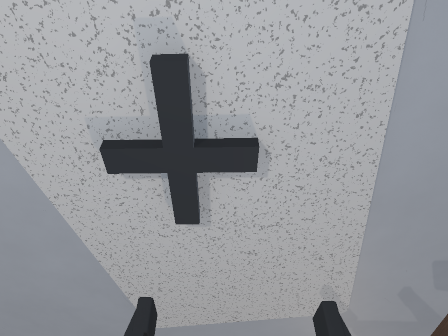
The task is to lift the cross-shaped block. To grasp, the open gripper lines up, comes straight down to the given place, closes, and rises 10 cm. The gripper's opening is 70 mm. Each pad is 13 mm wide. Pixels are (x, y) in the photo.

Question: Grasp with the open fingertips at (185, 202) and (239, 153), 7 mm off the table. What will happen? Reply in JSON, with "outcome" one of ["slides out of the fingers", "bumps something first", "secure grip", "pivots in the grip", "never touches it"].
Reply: {"outcome": "bumps something first"}
